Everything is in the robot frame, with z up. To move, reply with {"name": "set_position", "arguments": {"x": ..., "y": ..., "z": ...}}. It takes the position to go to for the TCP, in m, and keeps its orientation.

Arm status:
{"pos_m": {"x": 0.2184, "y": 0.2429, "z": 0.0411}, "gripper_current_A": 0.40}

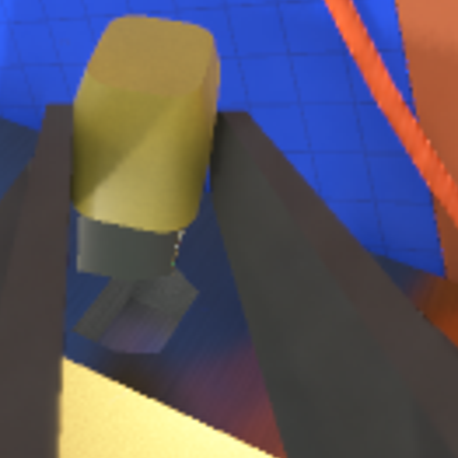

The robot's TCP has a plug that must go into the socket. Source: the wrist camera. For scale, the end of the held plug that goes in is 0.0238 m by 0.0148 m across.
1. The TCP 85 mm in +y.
{"name": "set_position", "arguments": {"x": 0.2184, "y": 0.3279, "z": 0.0411}}

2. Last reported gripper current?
0.40 A
